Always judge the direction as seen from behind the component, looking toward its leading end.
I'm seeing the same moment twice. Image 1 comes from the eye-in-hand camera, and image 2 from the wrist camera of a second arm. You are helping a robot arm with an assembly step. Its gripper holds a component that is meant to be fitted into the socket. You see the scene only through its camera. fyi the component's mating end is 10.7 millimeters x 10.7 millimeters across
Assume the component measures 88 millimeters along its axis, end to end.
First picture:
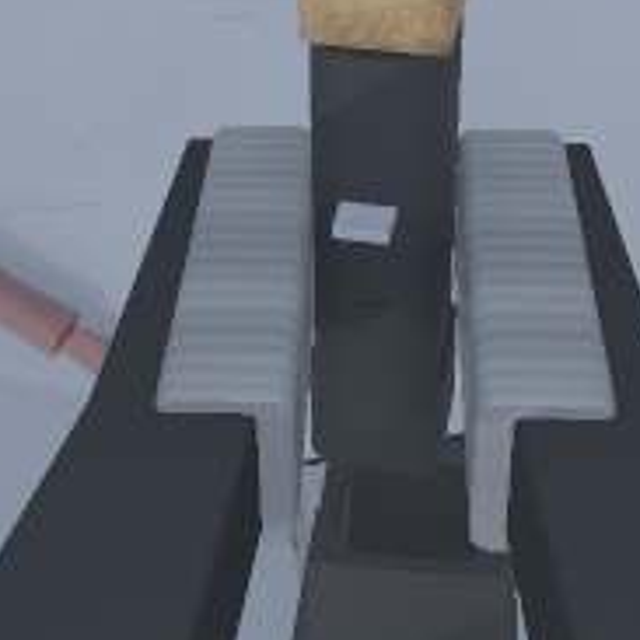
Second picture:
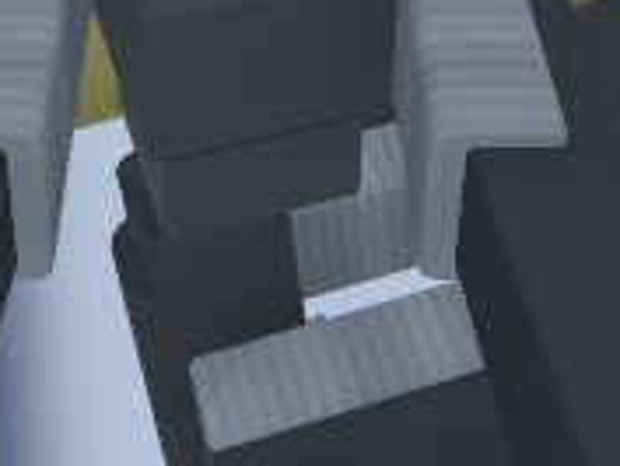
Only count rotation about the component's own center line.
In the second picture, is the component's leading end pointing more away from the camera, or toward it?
Toward
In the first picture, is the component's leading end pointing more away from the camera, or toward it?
Away
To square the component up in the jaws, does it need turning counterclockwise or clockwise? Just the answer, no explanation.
Counterclockwise
